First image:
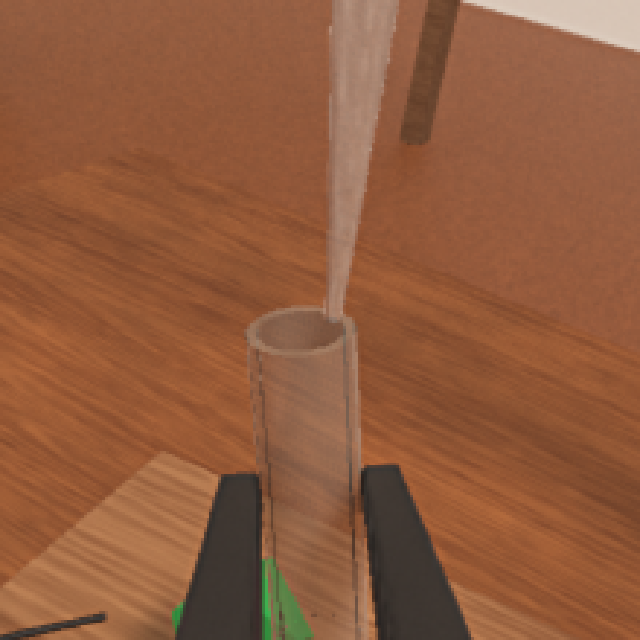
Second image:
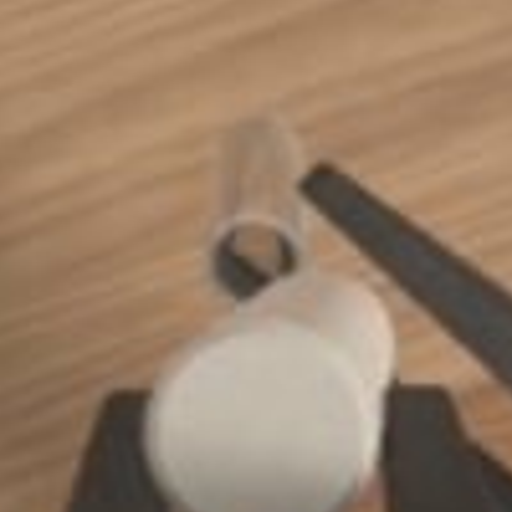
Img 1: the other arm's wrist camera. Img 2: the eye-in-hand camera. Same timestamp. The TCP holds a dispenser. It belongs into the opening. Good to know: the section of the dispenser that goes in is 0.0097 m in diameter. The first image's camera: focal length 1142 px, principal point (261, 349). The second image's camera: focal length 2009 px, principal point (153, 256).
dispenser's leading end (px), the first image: (332, 320)
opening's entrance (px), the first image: (300, 330)
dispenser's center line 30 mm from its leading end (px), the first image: (358, 60)
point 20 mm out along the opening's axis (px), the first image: (291, 184)
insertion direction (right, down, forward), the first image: [0.07, 0.89, 0.46]
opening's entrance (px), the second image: (255, 263)
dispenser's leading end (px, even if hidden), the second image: (337, 313)
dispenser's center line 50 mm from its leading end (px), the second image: (318, 343)
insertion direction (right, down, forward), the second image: [0.06, -0.31, 0.95]
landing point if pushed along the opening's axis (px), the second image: (336, 296)
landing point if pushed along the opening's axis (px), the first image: (335, 369)
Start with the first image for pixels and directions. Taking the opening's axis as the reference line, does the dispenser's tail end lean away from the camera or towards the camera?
away
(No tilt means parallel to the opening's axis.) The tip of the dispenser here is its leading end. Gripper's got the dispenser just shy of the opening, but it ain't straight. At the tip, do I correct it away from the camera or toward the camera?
Away
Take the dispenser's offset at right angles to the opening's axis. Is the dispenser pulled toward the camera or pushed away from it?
pulled
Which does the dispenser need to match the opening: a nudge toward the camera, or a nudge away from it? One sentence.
It needs a nudge away from the camera.
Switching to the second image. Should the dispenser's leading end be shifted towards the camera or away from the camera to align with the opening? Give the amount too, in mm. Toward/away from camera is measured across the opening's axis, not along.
towards, 5.1 mm
